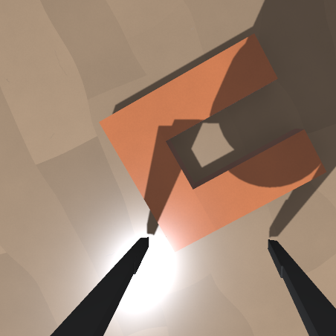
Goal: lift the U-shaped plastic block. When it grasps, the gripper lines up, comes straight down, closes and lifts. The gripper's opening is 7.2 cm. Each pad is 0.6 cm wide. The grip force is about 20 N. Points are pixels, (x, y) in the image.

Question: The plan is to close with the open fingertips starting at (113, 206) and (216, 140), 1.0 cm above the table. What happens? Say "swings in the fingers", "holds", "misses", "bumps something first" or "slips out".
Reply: holds
